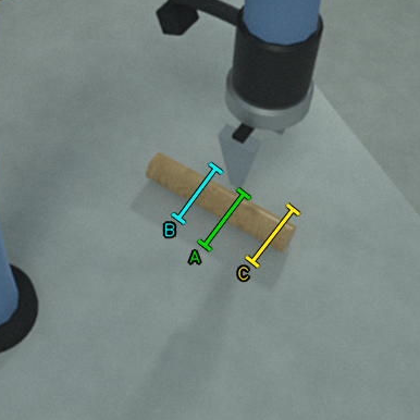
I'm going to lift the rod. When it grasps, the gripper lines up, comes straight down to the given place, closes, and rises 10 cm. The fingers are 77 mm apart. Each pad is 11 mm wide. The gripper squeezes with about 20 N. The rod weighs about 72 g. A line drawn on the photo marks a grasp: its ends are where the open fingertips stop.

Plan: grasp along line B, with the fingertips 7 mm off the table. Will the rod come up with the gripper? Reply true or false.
true
